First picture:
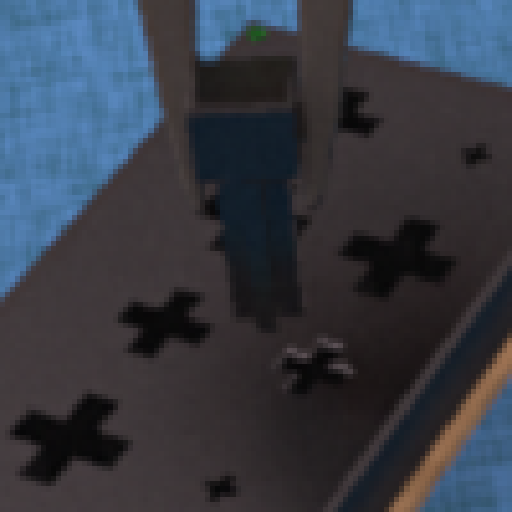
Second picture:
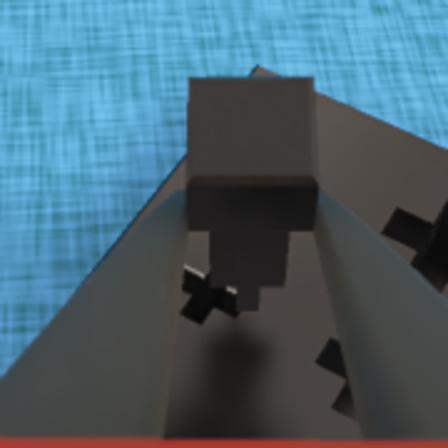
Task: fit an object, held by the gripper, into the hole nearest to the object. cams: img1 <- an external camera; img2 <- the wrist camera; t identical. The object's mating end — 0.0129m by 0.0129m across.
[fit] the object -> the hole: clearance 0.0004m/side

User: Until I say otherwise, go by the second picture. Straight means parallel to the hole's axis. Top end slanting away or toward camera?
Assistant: toward
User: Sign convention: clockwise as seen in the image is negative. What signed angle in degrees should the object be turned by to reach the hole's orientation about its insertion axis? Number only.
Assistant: -30
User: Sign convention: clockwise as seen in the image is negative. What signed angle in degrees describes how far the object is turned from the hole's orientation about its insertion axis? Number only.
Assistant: 30
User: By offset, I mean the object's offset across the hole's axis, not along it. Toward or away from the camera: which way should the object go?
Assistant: Away from the camera
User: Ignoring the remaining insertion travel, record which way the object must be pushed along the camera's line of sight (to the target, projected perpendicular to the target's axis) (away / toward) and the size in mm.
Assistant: Away, 3.5 mm
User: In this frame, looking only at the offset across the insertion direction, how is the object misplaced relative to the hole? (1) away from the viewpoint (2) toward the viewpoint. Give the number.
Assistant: 2
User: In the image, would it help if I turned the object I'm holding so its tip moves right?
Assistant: No
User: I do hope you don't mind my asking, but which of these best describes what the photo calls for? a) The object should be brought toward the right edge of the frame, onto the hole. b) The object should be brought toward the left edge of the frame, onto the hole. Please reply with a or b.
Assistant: b
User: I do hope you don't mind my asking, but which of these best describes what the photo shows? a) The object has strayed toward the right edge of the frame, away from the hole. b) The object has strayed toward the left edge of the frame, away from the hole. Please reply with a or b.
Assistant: a
